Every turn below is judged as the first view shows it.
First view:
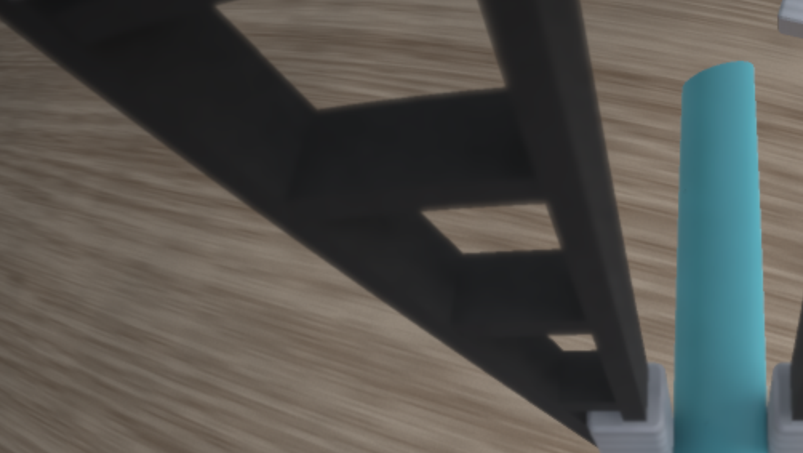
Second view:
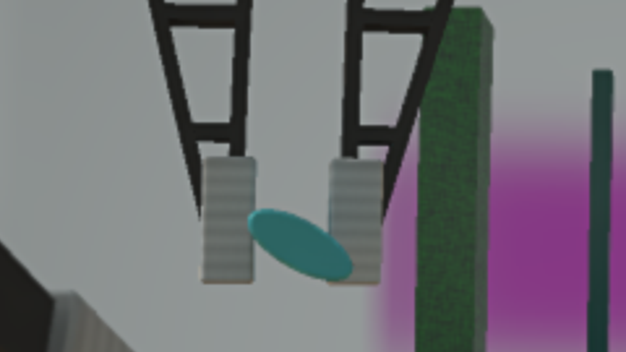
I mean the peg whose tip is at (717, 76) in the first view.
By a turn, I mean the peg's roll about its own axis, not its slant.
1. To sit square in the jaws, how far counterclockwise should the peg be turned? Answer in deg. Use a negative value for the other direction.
-28

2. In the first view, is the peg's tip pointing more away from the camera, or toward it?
away
